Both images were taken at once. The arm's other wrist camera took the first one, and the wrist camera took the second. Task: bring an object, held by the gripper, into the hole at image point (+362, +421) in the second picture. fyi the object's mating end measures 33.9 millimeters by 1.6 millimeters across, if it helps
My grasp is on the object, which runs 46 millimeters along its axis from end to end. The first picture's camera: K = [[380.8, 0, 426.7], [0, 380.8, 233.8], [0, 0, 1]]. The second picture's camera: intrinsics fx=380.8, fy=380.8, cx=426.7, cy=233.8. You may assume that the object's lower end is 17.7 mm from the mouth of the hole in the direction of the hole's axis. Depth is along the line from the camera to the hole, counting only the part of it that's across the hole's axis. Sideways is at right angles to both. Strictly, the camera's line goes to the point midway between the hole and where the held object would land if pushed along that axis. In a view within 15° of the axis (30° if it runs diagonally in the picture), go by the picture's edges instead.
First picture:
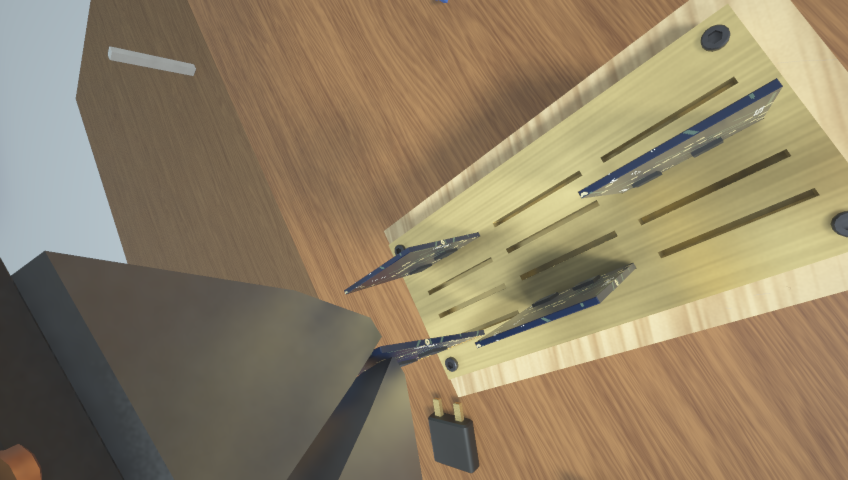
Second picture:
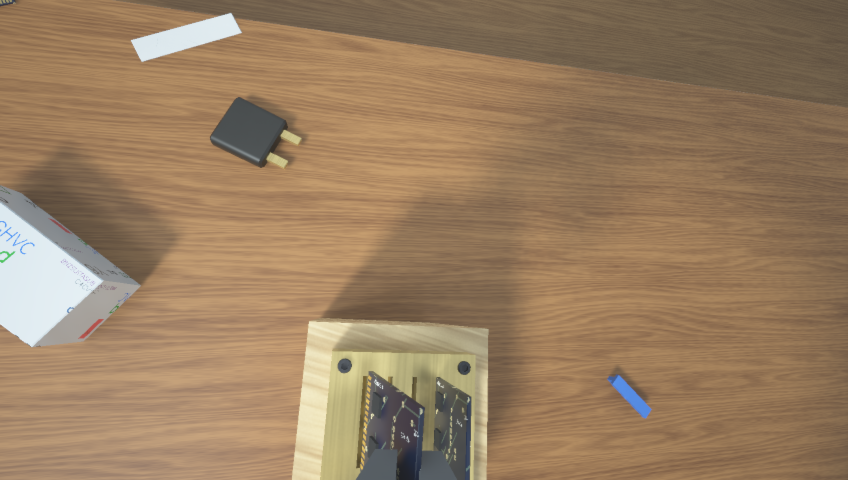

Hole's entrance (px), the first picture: (482, 327)
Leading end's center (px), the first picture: (446, 347)
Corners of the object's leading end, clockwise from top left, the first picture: (412, 358), (483, 329), (485, 334), (413, 362)
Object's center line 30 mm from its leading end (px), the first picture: (383, 359)
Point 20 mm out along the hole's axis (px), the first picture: (452, 345)
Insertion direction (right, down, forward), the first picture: [0.61, -0.11, 0.78]
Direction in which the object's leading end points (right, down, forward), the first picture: [0.65, 0.11, 0.76]
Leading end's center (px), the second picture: (366, 419)
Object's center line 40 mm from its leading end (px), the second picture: (409, 468)
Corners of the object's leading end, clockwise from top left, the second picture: (368, 370), (372, 370), (364, 470), (359, 470)
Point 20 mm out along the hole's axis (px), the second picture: (365, 436)
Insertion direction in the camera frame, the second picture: [-0.23, 0.20, 0.95]
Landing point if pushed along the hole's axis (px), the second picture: (362, 408)
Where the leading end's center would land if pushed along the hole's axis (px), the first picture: (472, 331)
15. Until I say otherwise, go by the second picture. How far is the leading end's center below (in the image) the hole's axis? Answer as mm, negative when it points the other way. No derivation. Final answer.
-5
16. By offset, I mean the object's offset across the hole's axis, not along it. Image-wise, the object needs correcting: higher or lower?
Lower
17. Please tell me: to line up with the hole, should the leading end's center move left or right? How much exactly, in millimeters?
0 mm
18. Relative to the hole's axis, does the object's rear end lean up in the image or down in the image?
Down
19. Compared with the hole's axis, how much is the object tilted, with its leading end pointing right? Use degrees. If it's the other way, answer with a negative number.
-12
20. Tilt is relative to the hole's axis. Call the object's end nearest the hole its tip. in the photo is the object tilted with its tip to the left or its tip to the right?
left
